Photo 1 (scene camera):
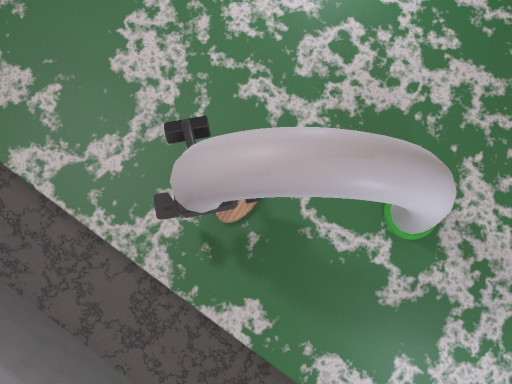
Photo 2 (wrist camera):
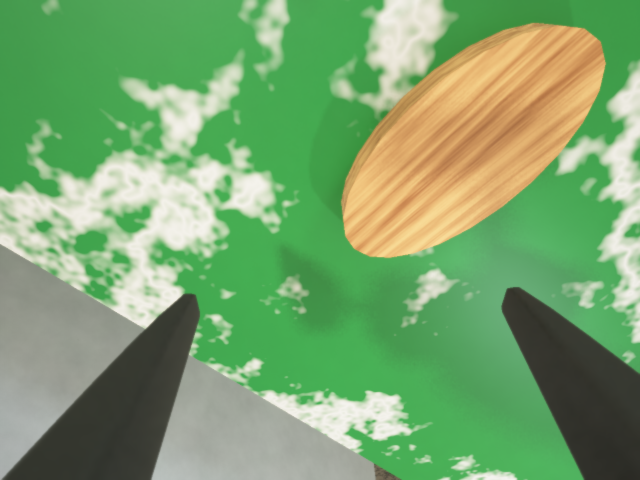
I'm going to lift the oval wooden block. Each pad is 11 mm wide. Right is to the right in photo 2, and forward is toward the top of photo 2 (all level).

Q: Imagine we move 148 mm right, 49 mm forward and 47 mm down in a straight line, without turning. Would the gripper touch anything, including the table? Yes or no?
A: No
